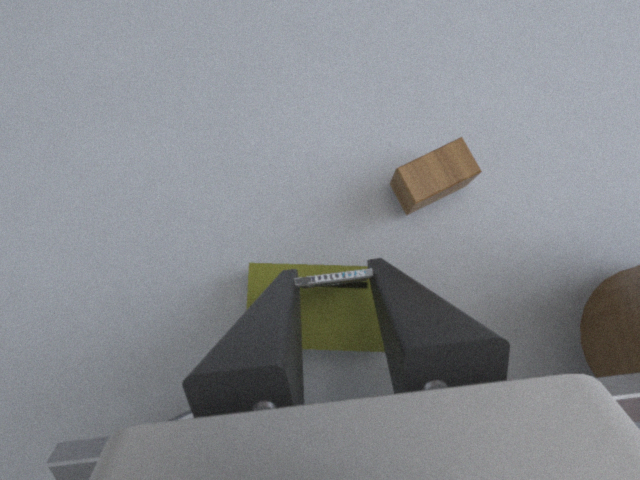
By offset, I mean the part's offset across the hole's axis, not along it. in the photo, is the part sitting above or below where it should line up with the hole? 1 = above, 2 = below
1
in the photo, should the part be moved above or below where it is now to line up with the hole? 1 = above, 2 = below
2
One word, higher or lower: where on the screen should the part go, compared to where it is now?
lower
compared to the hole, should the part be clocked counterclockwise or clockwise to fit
clockwise
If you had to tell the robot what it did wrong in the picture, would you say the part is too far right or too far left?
I'd say it's too far left.
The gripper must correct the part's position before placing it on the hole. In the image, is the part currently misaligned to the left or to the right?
To the left
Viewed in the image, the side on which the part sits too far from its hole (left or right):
Left
